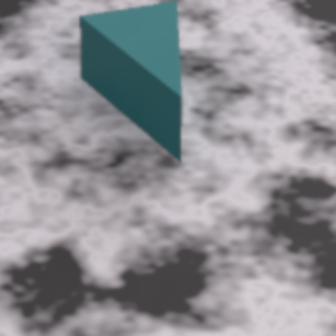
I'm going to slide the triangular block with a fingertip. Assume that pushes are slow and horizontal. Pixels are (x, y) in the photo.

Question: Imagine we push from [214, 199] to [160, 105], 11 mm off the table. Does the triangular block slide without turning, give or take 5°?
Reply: Yes
